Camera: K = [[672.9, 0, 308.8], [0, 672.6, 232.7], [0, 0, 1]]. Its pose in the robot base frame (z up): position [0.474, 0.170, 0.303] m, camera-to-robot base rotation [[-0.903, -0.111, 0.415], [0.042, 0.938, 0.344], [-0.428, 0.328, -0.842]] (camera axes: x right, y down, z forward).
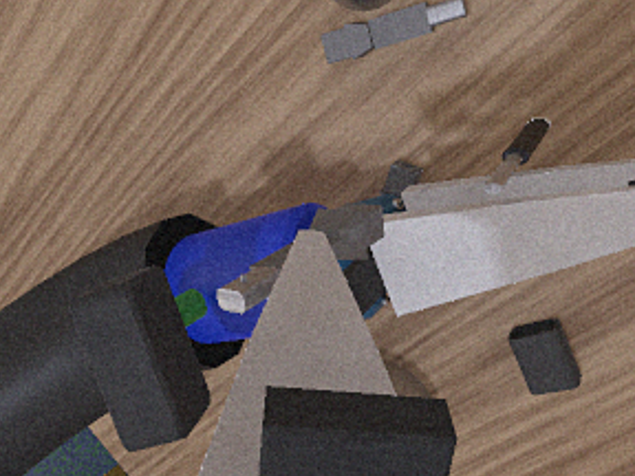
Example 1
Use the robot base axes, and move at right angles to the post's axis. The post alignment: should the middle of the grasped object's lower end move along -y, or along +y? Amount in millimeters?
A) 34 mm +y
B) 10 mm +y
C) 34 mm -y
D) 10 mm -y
D
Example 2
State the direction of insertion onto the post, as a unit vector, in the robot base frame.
[0.00, 0.00, -1.00]
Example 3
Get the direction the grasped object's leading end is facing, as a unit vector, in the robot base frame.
[-0.16, -0.01, -0.99]
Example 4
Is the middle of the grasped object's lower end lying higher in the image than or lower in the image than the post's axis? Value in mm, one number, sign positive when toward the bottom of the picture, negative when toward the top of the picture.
12
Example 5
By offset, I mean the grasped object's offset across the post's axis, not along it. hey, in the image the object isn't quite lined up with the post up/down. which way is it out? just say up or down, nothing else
down
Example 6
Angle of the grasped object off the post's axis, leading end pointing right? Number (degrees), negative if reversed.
9
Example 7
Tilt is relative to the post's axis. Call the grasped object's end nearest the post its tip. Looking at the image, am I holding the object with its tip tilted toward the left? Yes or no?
No
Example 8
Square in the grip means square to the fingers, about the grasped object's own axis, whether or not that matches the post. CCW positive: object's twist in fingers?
+13°
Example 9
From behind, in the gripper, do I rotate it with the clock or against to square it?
with
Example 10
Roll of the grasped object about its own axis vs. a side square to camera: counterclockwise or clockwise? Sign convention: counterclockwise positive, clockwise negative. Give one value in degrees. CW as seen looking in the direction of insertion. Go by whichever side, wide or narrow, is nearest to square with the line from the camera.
-31
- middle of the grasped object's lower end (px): (364, 219)
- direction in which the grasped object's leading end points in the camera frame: [0.56, -0.32, 0.76]
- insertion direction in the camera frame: [0.43, -0.33, 0.84]
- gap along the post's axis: 13 mm
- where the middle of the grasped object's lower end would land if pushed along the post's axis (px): (378, 208)
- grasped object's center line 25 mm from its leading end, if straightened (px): (333, 246)
